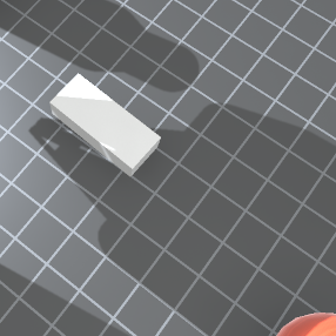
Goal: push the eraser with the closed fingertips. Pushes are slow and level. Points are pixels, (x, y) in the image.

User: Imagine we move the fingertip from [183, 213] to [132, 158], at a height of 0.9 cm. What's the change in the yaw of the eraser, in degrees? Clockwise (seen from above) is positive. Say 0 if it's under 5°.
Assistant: 0
